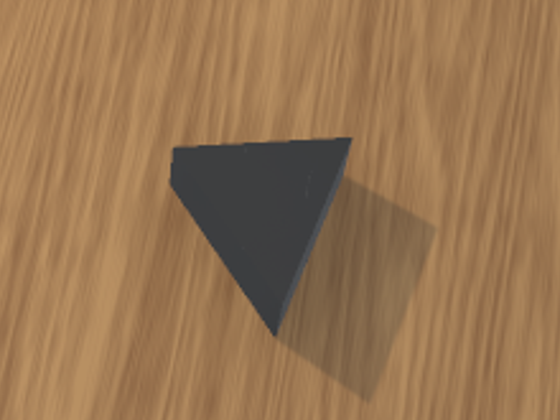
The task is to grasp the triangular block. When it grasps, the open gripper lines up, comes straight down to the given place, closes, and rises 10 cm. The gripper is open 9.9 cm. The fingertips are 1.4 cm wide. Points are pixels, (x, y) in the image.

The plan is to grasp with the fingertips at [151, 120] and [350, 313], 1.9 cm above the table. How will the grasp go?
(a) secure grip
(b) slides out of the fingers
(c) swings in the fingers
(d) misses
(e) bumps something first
a
